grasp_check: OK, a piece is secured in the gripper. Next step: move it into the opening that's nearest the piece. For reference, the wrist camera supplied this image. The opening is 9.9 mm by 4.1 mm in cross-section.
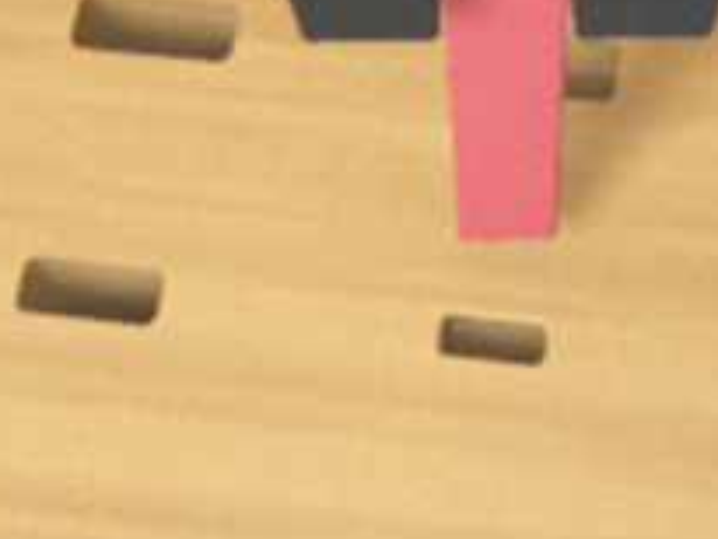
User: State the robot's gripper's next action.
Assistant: Swing the piece's tail end 3° left and 5° toward the camera, pivoting on its leading end. Twist it 8° clockwise, as seen from its tail end. Move the piece 2.6 mm left and 9.6 mm toward the camera. Then slide it straight in.

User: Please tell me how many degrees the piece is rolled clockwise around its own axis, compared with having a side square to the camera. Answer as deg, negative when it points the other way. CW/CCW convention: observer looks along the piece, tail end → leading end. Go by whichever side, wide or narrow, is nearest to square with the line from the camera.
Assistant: 0
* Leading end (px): (506, 224)
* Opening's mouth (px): (493, 338)
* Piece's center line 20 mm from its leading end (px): (506, 114)
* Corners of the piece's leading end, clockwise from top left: (457, 209), (555, 208), (556, 240), (457, 241)
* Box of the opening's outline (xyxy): [437, 310, 549, 365]
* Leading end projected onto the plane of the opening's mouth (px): (508, 237)
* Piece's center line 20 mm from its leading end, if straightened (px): (496, 134)
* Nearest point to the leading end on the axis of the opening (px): (491, 326)
